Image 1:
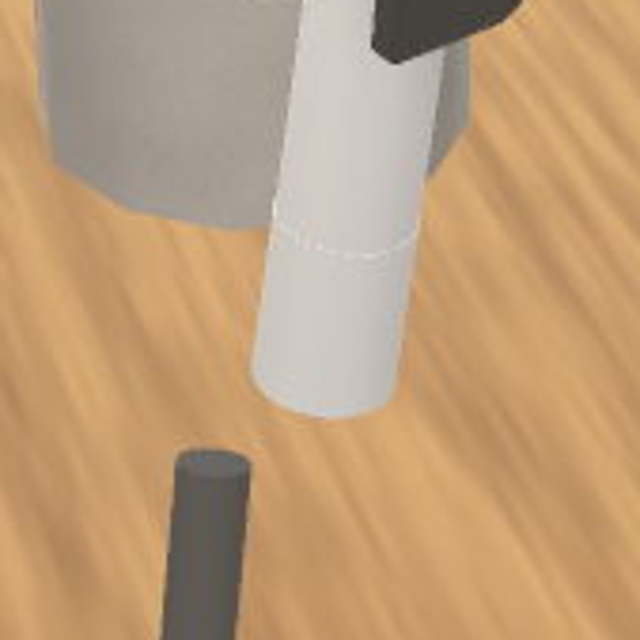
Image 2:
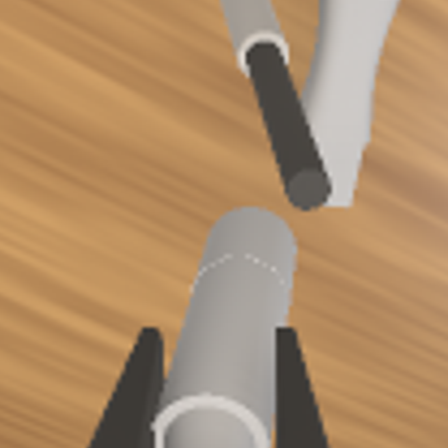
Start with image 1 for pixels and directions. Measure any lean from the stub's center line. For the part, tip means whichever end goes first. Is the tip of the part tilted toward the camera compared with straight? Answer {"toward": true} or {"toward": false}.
{"toward": false}

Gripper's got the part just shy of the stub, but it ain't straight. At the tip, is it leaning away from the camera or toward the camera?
Away

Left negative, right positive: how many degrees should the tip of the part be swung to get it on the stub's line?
2°

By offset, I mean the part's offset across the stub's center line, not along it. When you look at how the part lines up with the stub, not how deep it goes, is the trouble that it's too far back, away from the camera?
No

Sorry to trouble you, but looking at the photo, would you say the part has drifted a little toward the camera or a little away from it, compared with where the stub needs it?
toward

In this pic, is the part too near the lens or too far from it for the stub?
Too near

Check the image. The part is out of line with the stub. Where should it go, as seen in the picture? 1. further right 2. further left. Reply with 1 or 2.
2
